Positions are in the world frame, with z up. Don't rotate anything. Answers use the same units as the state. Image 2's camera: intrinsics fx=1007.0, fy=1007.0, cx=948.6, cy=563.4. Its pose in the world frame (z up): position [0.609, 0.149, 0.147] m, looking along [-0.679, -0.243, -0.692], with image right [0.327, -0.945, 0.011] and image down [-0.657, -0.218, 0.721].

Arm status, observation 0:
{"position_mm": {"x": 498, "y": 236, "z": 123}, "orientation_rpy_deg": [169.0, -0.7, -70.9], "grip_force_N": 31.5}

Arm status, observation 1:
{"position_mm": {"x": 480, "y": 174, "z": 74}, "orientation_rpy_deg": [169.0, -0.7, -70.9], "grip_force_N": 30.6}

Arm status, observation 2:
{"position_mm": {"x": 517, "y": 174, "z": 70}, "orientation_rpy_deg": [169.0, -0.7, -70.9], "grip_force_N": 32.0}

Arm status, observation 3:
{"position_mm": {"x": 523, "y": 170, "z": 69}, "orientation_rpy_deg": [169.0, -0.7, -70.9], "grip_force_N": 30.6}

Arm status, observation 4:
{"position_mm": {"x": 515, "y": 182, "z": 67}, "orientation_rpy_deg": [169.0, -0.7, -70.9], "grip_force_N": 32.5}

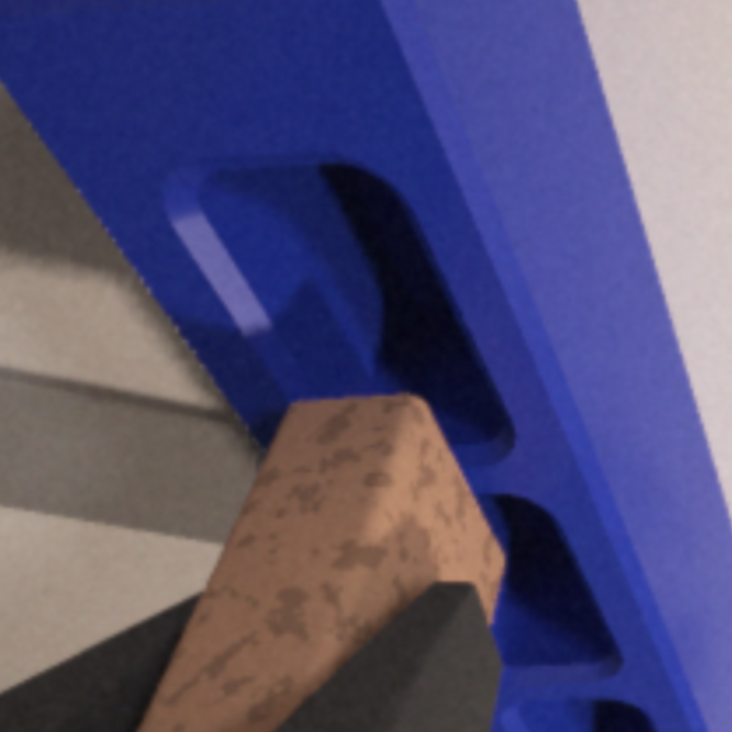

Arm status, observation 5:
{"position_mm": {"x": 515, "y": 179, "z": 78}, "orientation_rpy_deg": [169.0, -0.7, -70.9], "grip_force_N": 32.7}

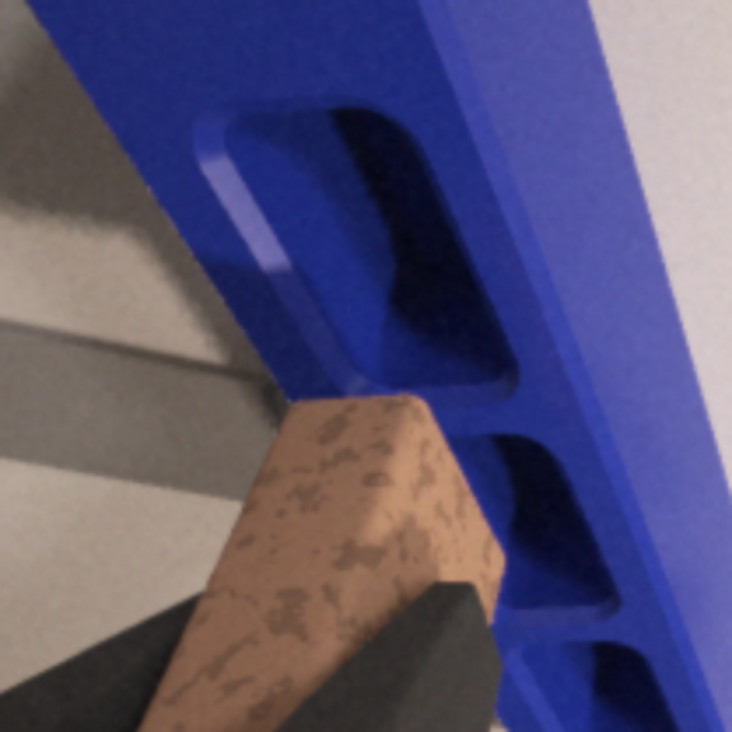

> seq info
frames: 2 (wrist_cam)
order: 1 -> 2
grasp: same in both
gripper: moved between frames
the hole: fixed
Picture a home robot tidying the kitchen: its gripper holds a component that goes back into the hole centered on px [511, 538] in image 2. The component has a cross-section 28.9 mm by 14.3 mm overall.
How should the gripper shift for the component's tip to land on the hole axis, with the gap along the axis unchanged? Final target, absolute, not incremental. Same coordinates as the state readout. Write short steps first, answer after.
Now at {"x": 515, "y": 179, "z": 78}
Move by {"x": -21, "y": -8, "z": 0}
x: 515 - 21 = 494
y: 179 - 8 = 171
z: 78 + 0 = 78
=> {"x": 494, "y": 171, "z": 78}
